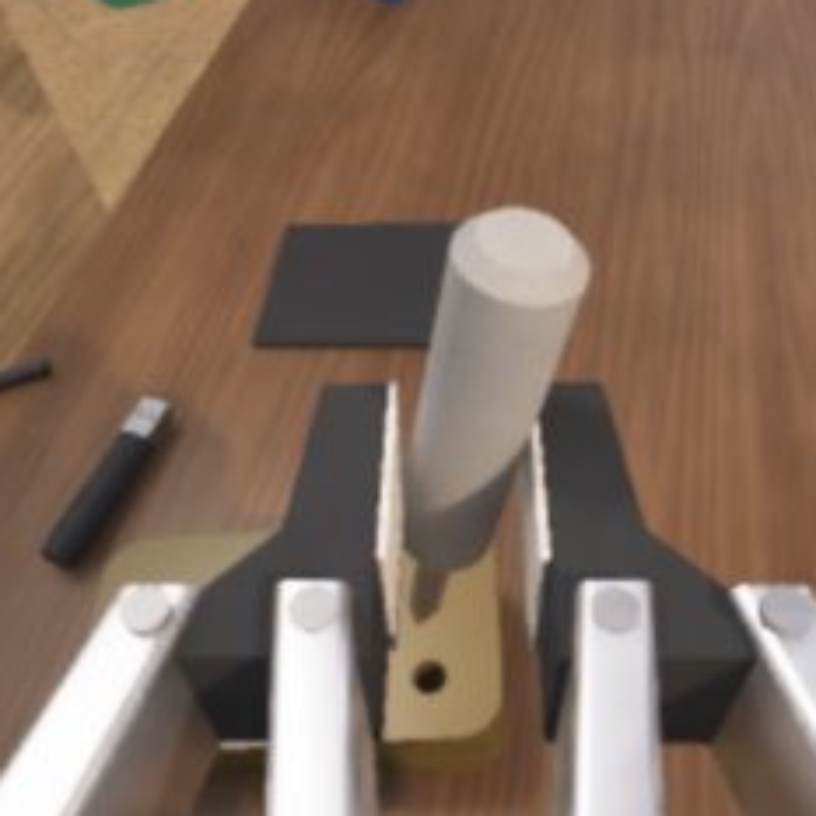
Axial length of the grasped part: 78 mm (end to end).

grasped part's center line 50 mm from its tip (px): (471, 431)
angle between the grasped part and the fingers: 88°
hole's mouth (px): (429, 676)
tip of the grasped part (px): (418, 623)
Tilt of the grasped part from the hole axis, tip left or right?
left
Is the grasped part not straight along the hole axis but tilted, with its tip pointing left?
yes
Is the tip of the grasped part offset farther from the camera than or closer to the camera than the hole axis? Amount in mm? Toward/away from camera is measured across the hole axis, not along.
closer, 4.3 mm
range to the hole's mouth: 17.4 cm
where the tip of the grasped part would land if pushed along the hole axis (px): (440, 696)
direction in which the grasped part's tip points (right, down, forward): [-0.15, 0.64, 0.75]
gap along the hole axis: 34.3 mm
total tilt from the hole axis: 14°
